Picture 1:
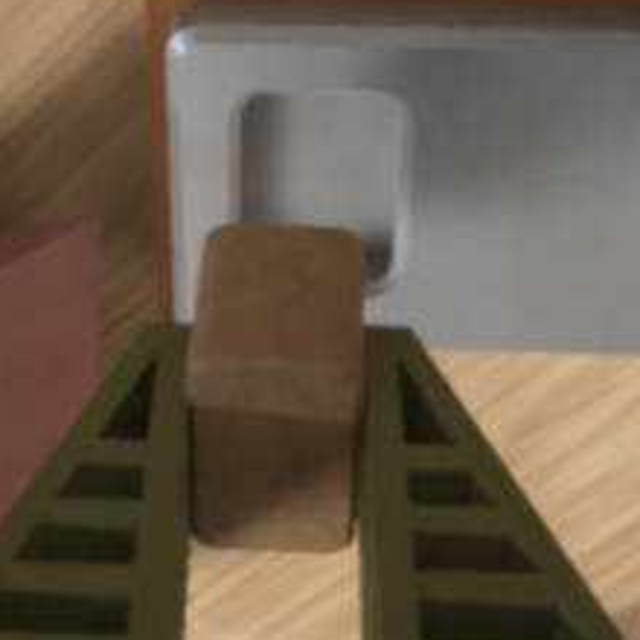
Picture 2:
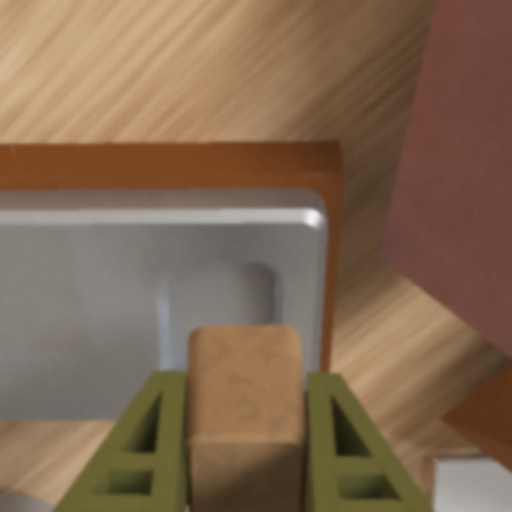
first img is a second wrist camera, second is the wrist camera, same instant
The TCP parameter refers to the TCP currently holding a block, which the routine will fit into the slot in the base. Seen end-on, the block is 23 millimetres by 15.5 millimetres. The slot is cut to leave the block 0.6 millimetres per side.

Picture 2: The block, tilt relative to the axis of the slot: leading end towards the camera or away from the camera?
towards
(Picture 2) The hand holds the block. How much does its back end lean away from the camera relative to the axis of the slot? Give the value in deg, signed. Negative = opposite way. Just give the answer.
+2.6
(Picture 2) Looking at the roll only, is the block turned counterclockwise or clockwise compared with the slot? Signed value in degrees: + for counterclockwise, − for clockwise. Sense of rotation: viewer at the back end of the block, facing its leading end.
0.0
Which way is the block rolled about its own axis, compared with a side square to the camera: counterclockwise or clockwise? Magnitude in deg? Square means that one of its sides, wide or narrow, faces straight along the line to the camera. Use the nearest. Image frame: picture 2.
1.6° clockwise
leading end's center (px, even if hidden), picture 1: [281, 317]
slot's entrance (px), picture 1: [318, 198]
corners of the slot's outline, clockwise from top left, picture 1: [239, 98], [404, 101], [392, 291], [240, 287]
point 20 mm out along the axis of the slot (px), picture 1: [315, 318]
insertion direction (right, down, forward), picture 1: [0.08, -0.63, 0.77]
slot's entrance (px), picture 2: [220, 332]
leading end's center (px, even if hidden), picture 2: [243, 382]
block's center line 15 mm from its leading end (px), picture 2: [245, 459]
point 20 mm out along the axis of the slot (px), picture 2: [219, 419]
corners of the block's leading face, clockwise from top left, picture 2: [193, 326], [294, 325], [289, 435], [196, 435]
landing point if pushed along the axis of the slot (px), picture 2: [241, 315]
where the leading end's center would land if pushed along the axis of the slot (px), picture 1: [286, 223]
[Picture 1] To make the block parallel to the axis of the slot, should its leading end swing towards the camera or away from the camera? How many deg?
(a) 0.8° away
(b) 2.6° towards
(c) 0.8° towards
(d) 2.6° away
b
